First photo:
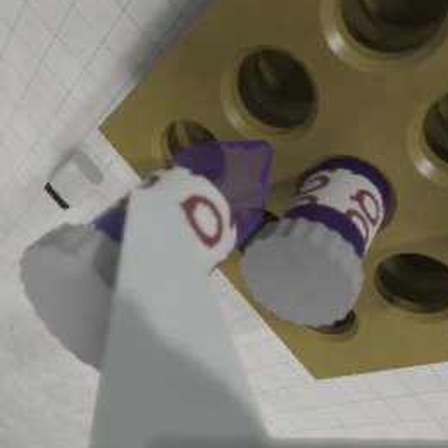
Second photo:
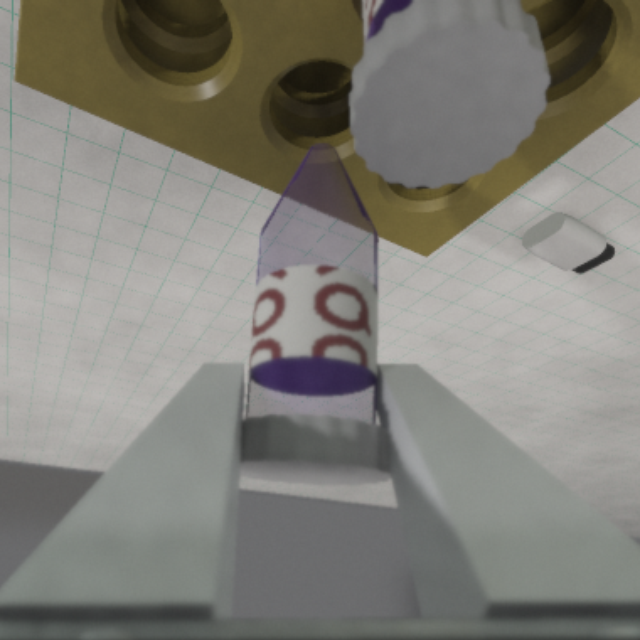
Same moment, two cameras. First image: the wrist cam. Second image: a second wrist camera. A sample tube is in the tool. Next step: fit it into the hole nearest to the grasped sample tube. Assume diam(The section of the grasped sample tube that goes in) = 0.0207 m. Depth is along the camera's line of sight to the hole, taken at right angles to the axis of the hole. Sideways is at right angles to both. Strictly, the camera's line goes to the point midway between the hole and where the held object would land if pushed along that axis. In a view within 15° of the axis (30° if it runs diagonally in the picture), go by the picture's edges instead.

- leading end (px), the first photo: (262, 151)
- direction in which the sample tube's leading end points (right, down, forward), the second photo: [0.06, -0.96, 0.27]
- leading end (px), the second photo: (322, 153)

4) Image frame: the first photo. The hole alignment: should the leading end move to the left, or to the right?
left
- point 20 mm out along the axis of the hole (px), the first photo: (229, 139)

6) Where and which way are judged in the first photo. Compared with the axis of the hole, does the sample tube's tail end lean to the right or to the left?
left

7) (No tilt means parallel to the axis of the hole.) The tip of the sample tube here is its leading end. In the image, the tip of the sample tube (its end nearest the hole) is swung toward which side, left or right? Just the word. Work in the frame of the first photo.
right
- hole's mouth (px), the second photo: (319, 116)
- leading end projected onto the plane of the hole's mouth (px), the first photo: (294, 112)
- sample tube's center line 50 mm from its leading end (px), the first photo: (116, 280)
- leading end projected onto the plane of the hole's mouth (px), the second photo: (322, 83)
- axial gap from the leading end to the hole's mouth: 18.1 mm
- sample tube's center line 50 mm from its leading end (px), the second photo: (310, 415)
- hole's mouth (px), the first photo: (267, 98)
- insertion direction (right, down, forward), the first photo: [0.52, -0.65, 0.55]

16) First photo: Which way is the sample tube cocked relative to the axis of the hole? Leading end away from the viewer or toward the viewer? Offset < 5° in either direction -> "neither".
neither
